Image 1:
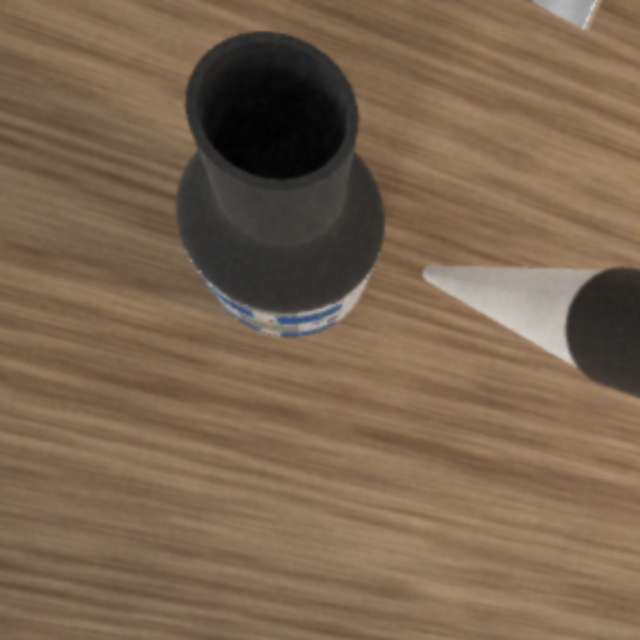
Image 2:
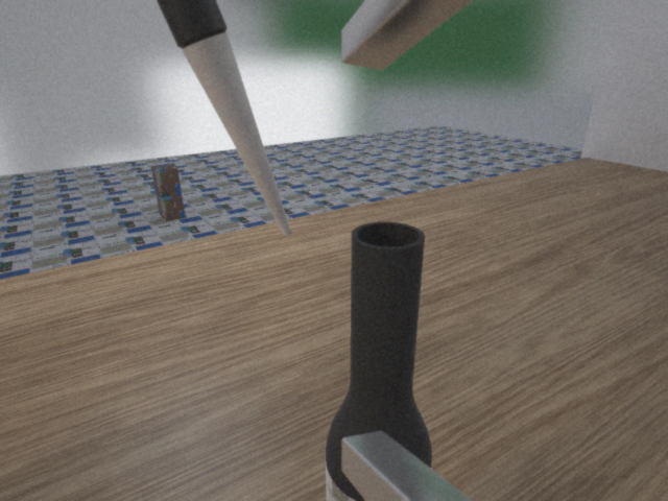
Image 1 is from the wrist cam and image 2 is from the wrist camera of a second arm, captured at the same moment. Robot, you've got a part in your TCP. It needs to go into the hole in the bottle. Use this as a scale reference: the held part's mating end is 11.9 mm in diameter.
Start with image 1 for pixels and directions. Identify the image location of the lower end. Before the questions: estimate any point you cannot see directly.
(430, 273)
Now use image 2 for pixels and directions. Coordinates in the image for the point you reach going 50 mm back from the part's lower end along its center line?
(212, 60)
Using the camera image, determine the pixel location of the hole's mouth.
(387, 234)
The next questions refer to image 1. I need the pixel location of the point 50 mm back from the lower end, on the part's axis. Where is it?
(595, 320)
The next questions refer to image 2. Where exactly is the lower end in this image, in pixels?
(287, 234)
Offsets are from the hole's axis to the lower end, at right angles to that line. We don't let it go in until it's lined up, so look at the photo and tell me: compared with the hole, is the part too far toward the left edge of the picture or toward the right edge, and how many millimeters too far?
Toward the left edge, 30 mm
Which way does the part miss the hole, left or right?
left
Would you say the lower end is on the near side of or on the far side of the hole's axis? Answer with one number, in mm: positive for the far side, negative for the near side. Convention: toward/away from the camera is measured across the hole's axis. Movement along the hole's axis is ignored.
-1
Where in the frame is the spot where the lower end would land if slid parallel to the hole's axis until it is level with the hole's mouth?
(288, 235)
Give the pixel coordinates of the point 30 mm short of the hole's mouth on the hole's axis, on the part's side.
(392, 131)
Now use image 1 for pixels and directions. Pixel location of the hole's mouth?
(274, 111)
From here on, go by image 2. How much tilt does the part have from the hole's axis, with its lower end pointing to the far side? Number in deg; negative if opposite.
3
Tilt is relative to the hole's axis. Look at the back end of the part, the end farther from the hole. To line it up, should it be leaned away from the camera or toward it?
Away
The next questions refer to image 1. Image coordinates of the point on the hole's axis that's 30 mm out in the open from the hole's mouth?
(268, 44)
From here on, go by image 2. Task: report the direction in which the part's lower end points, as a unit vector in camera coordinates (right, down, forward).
[0.33, 0.84, 0.43]
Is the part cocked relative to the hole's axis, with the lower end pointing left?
no
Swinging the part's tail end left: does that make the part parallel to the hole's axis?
no
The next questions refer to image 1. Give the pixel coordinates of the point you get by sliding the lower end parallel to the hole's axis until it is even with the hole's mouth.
(430, 274)
